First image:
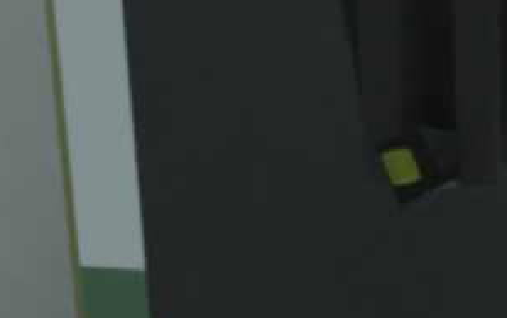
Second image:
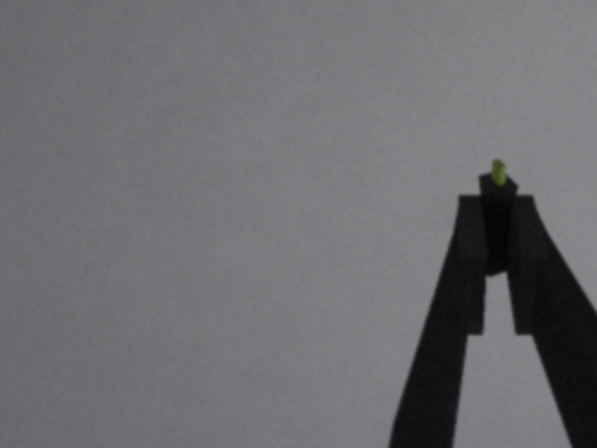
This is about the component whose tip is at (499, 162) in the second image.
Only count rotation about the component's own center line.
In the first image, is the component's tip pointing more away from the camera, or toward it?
Toward

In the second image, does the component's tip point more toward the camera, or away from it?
Toward

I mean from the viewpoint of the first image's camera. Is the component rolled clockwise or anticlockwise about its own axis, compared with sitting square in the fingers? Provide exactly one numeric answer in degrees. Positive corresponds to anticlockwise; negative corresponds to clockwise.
25.4
